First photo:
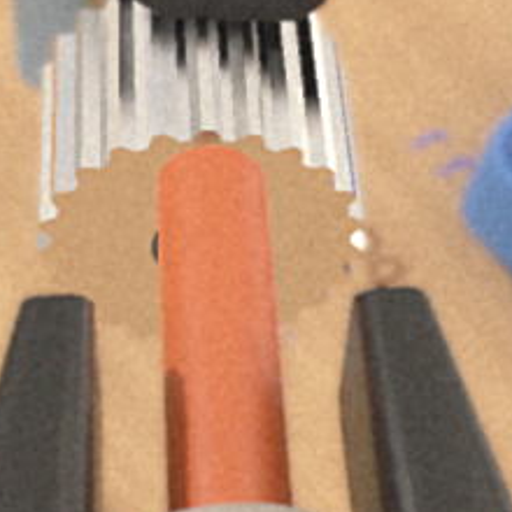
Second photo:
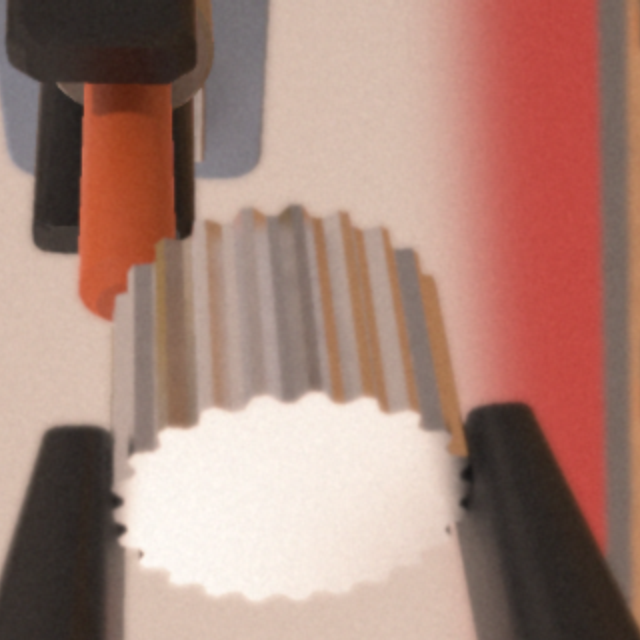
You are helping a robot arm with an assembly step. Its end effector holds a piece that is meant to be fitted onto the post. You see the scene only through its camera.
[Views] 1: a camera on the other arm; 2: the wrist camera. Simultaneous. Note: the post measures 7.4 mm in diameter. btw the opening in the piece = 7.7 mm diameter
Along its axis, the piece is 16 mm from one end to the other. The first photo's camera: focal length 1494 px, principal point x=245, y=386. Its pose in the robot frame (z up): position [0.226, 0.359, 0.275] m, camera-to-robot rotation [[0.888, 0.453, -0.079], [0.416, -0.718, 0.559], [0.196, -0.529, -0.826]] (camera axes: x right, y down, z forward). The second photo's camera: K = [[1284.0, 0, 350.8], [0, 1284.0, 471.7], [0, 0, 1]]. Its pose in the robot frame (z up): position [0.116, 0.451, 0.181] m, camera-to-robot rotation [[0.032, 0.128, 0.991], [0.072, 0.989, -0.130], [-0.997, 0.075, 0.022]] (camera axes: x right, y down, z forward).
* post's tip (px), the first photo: x=210, y=169
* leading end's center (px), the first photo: x=202, y=246
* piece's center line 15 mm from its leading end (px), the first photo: x=194, y=105
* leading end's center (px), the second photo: x=278, y=327
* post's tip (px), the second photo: x=127, y=305
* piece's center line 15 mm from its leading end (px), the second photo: x=292, y=491
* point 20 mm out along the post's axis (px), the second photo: x=126, y=527
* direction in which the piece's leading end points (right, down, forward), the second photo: [-0.10, -0.81, 0.58]
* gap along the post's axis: 2.6 mm
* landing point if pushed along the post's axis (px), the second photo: x=275, y=301
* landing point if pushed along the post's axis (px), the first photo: x=203, y=274
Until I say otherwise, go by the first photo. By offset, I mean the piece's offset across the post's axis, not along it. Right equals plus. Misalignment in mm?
-0.9 mm
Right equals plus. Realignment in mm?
0.9 mm
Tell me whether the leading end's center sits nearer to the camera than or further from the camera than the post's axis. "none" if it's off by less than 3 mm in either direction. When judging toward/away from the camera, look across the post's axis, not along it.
further
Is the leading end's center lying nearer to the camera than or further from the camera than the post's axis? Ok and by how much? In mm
further, 11.1 mm
